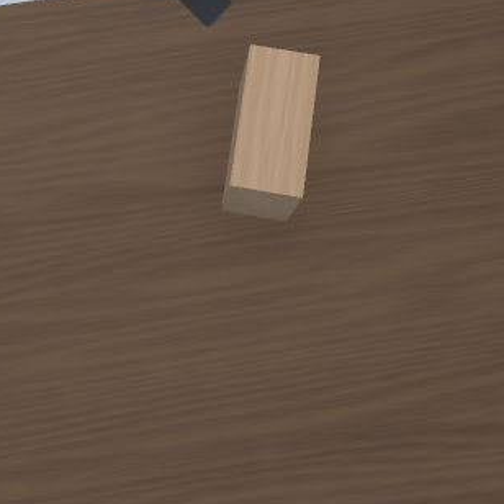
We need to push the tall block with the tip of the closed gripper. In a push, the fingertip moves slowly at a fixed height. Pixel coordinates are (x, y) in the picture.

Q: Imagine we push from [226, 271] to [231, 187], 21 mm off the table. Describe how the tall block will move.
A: It slides, and turns clockwise by about 15° (seen from above).
